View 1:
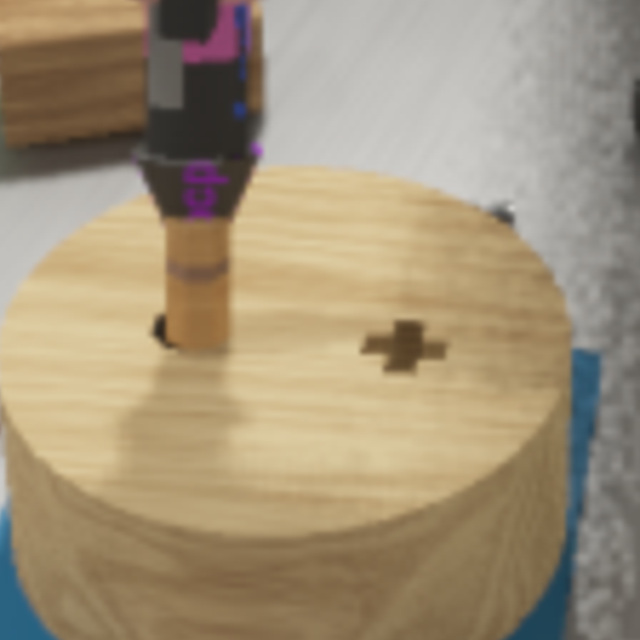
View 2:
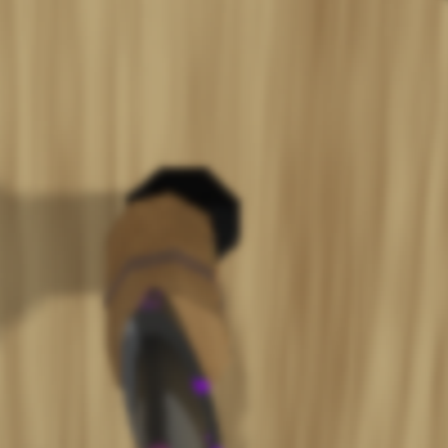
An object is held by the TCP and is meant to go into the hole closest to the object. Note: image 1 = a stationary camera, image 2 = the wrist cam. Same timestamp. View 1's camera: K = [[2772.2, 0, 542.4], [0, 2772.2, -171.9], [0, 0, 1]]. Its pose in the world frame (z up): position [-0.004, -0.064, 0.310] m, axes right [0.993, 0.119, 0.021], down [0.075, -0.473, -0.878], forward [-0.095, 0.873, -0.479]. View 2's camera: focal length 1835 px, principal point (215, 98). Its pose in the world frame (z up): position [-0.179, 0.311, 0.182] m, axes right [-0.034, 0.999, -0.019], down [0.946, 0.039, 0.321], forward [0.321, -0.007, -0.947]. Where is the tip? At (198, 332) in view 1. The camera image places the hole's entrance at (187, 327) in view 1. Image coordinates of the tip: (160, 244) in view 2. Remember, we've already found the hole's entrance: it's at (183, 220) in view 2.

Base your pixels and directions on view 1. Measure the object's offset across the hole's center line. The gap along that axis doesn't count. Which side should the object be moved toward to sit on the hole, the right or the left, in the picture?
left
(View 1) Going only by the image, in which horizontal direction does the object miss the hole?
Rightward
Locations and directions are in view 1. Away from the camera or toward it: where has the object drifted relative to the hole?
Toward it
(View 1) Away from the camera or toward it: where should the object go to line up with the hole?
Away from it
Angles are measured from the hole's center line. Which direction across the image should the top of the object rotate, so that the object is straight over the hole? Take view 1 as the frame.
Left
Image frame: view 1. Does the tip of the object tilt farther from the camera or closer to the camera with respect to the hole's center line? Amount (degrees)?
closer, 4°
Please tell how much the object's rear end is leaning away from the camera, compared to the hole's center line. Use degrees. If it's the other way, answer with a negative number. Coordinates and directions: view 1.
4
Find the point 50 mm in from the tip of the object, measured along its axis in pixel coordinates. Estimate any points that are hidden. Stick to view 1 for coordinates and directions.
(197, 79)
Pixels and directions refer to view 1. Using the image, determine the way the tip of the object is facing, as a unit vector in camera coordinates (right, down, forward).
[-0.05, 0.91, 0.41]
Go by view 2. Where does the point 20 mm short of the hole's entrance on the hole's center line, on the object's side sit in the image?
(175, 300)
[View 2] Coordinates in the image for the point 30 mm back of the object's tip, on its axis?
(170, 382)
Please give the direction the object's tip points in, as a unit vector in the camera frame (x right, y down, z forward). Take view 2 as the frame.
[-0.06, -0.34, 0.94]
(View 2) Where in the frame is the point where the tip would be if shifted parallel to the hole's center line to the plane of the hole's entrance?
(161, 240)
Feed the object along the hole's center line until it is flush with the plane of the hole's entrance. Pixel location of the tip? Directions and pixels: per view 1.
(198, 337)
